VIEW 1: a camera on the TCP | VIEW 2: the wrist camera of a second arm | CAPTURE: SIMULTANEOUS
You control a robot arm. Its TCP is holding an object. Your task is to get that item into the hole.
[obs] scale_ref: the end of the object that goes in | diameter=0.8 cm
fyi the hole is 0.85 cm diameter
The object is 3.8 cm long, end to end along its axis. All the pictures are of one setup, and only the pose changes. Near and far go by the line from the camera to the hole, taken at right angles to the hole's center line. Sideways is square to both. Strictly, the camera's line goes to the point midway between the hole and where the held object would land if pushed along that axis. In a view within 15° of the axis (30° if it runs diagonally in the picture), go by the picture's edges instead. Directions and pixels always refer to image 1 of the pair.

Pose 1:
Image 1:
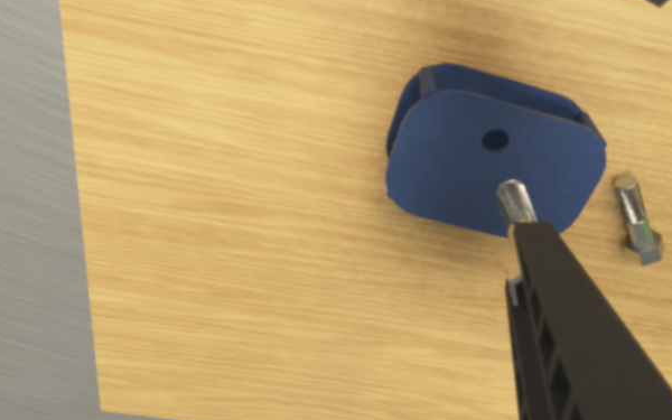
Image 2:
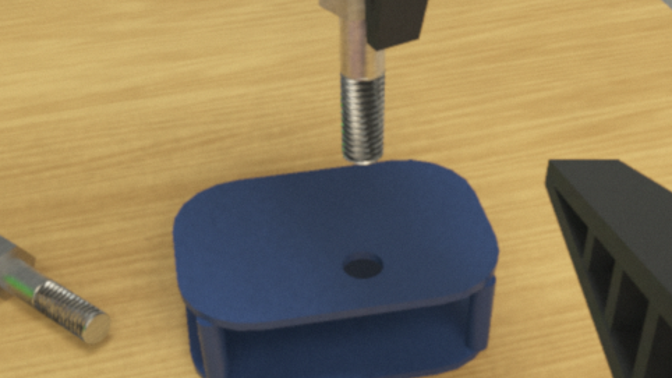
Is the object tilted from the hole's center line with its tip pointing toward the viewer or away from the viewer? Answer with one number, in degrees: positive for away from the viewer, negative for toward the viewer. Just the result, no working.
0
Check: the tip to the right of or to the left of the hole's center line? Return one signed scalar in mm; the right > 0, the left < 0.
0.0
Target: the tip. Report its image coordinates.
(510, 191)
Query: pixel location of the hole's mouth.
(495, 141)

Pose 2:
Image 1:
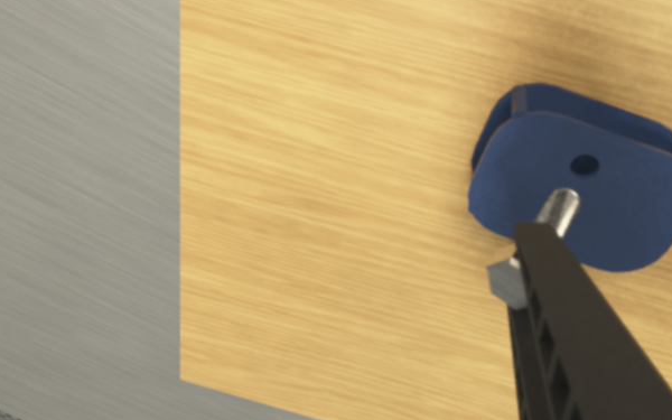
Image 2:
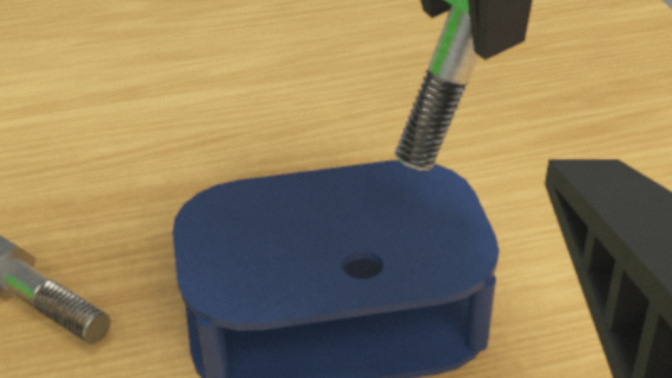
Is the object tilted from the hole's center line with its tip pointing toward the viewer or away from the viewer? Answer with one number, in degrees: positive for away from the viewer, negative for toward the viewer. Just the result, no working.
7
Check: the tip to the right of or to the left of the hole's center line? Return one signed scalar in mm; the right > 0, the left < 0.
-6.5
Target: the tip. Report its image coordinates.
(565, 200)
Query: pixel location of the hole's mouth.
(584, 166)
